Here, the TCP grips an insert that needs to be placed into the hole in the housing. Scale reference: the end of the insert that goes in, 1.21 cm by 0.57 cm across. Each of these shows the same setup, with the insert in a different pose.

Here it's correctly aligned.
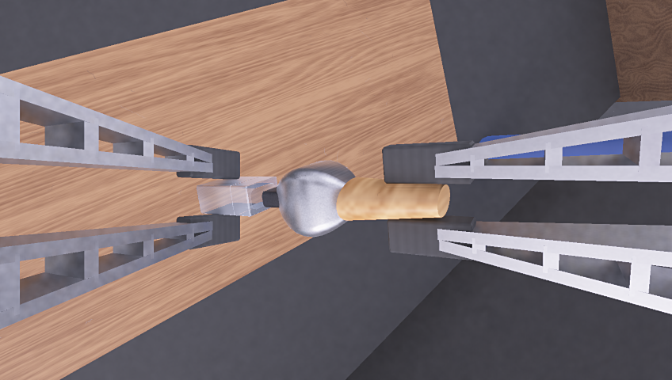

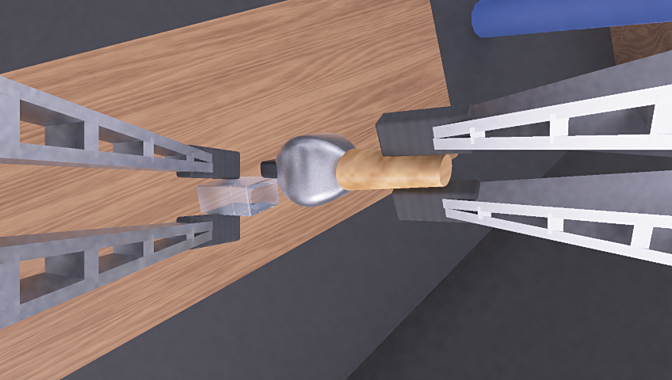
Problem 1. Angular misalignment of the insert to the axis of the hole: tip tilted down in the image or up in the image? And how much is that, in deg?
up, 2°
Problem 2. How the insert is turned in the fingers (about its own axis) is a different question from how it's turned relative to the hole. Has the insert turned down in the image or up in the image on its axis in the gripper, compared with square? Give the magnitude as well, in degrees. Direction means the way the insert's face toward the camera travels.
up, 23°
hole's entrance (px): (264, 195)
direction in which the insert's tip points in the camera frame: [-0.88, -0.04, 0.47]
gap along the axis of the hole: 4.6 mm

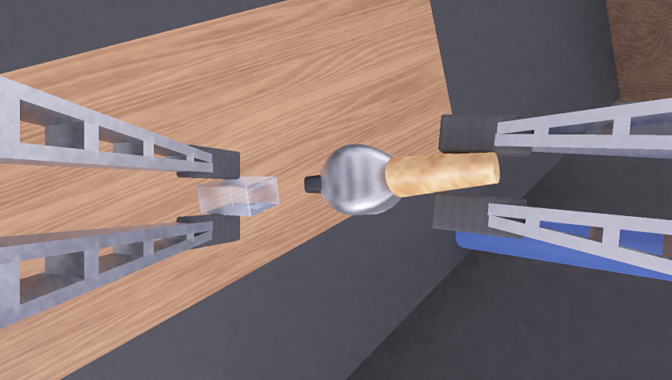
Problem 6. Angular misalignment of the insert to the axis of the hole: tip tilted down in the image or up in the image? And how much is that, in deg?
down, 5°
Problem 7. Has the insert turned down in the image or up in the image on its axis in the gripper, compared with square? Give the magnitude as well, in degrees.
0°
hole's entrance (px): (264, 195)
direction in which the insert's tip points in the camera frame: [-0.87, 0.07, 0.49]
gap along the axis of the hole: 16.5 mm

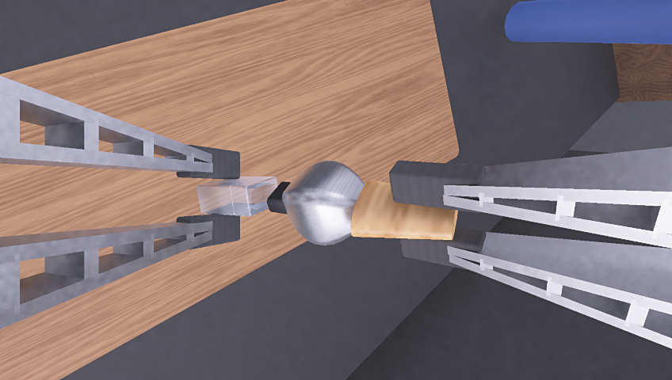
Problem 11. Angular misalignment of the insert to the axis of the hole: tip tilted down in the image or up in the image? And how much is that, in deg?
up, 5°
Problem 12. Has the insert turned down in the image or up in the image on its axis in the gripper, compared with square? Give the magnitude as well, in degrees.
down, 1°
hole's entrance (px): (264, 195)
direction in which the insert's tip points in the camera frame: [-0.92, -0.10, 0.39]
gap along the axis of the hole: 6.6 mm

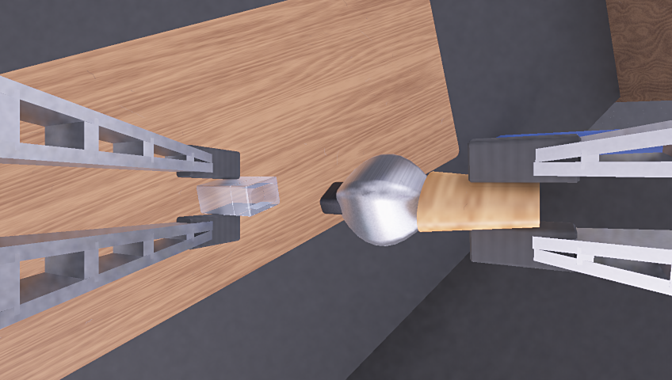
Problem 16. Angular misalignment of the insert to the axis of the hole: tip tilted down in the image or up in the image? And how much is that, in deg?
0°
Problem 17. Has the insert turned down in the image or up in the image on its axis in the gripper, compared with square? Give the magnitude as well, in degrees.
down, 19°
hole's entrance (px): (264, 195)
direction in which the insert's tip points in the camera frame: [-0.88, -0.01, 0.48]
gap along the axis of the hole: 26.4 mm

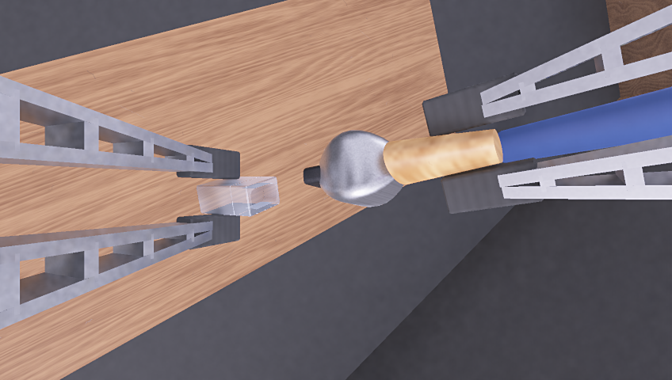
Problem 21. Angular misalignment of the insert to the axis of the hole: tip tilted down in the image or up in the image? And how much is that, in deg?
down, 8°
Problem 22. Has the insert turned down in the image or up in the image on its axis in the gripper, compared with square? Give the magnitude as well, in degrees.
up, 21°
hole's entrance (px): (264, 195)
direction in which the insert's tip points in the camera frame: [-0.85, 0.13, 0.51]
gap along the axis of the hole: 17.6 mm

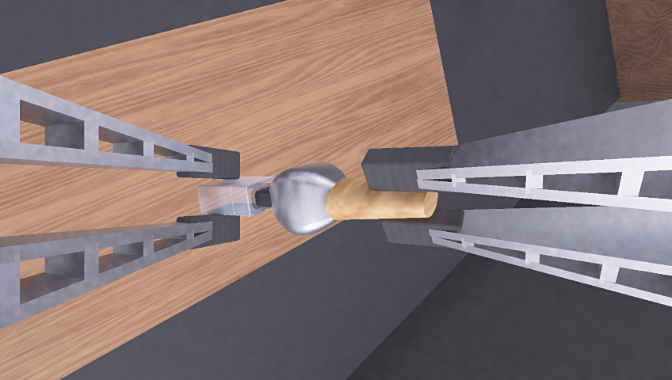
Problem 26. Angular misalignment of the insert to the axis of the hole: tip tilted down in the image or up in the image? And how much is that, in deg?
0°
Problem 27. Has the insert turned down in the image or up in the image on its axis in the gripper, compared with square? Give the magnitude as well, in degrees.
up, 29°
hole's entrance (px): (264, 195)
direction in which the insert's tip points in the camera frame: [-0.88, -0.02, 0.48]
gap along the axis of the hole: 0.2 mm

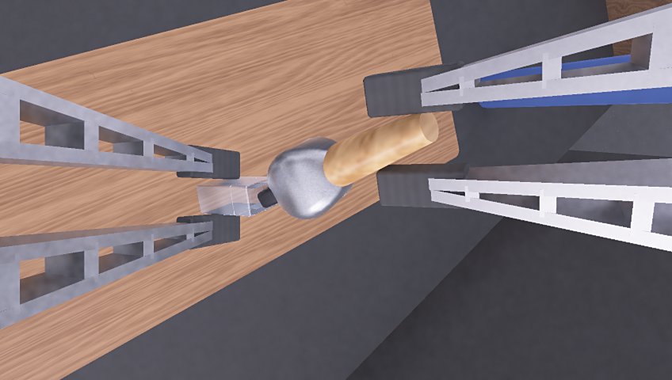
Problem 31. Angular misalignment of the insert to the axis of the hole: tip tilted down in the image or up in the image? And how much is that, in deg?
down, 19°
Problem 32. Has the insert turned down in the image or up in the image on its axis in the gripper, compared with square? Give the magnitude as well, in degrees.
0°
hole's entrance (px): (264, 195)
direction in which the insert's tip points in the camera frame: [-0.78, 0.31, 0.54]
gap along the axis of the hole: 5.4 mm
